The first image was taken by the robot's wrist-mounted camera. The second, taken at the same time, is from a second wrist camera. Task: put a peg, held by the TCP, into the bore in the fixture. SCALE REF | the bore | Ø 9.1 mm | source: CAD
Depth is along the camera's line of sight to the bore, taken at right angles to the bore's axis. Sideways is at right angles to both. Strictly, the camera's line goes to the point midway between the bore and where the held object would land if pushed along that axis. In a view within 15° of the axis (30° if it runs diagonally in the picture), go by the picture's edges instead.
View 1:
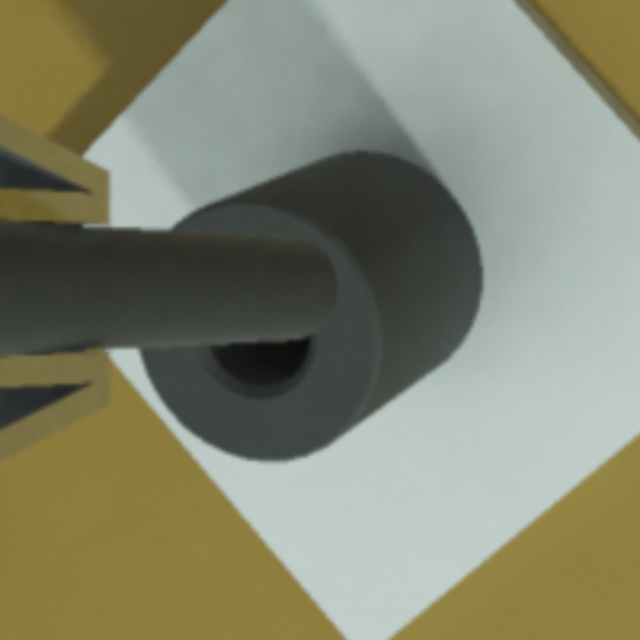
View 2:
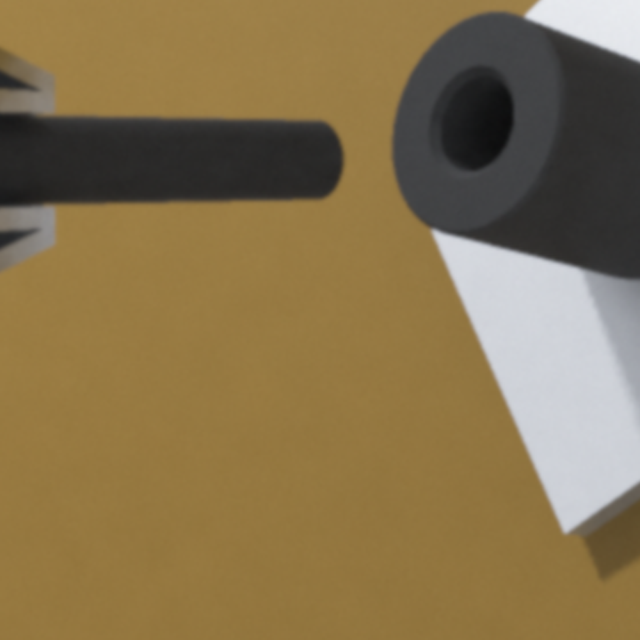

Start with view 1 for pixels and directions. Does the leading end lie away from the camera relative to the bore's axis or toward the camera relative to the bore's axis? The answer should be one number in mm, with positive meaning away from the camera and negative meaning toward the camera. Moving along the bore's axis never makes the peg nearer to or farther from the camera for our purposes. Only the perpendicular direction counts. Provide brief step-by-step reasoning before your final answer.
View 1: leading end at (292, 287), bore at (253, 332)
View 2: leading end at (321, 160), bore at (470, 121)
Let g be the gap along the axis, d the offset away from view 1's camera, and s the offset downward in view 1
s ≈ -1.6 mm
In view 1 it looks -4.0 mm out along the axis: 0.47 g + 0.88 d + 0.01 s = -4.0
In view 2 it looks 11.8 mm out along the axis: 0.71 g - 0.54 d + 0.45 s = 11.8
Solving: g = 10.1 mm, d = -9.9 mm
So: -9.9
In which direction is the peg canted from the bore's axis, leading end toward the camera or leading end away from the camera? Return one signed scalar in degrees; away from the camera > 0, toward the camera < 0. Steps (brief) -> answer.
Leading end at (292, 287)
30 mm back along its center line: (95, 287)
If it were straight, that would be at (94, 391)
The difference has a component of 43.4 px toward the camera
At about 14.35 px/mm, that's 43.4 / 14.35 = 3.0 mm
Its tail end leans asin(3.0 / 30) = 6° that way, so its leading end points away from the camera
So: +6
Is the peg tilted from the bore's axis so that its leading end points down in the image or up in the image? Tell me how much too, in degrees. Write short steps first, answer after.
Leading end at (292, 287)
30 mm back along its center line: (95, 287)
If it were straight, that would be at (94, 391)
The difference has a component of 90.7 px up in the image
At about 16.8 px/mm, that's 90.7 / 16.8 = 5.4 mm
Its tail end leans asin(5.4 / 30) = 10° that way, so its leading end points down in the image
So: down, 10°
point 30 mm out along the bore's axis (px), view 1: (67, 435)
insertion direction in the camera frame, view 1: [0.42, -0.21, 0.88]
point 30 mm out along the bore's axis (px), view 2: (216, 41)
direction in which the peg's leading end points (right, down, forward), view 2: [0.84, 0.00, 0.55]
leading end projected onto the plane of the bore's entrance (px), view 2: (399, 181)
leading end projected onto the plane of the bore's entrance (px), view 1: (344, 260)
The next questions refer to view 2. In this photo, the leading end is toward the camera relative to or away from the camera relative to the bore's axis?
away
